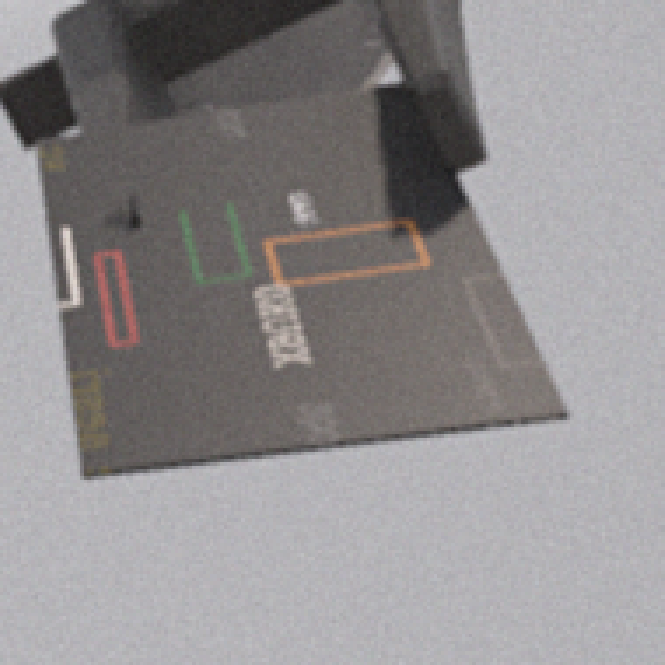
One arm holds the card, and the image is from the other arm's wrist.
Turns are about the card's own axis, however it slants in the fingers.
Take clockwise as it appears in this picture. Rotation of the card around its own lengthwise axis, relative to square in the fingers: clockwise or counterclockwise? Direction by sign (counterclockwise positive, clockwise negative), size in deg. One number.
-19
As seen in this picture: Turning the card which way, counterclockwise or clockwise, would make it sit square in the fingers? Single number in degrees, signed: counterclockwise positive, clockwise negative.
19
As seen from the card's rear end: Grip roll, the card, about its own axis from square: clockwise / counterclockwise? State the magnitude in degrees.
Counterclockwise, 19°
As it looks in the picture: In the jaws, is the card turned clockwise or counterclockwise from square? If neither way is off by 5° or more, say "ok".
Clockwise
